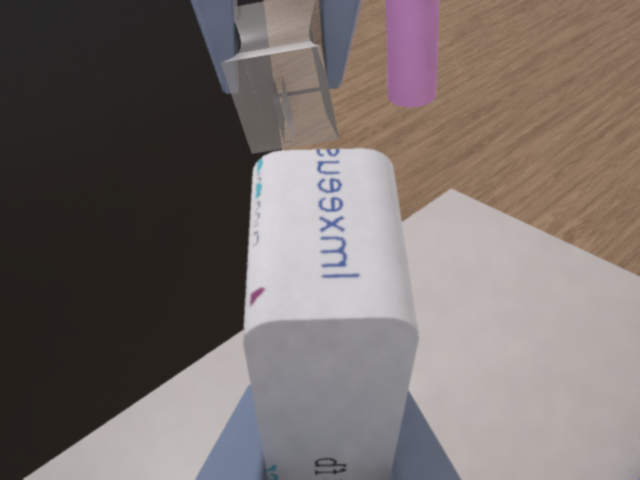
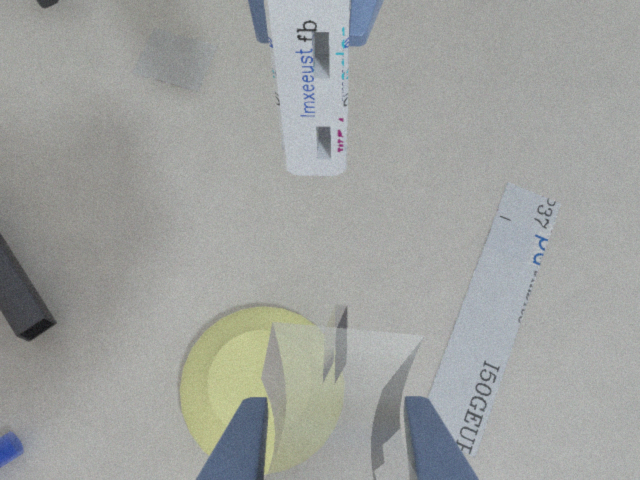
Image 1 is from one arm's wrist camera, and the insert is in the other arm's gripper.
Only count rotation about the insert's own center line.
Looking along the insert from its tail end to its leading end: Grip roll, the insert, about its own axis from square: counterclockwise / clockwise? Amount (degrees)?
Clockwise, 9.6°
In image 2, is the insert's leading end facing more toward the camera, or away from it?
Away
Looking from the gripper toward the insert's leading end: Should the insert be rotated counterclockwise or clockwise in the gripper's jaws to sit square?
Counterclockwise
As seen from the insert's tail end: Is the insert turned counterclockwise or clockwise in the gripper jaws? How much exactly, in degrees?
Clockwise, 9.6°
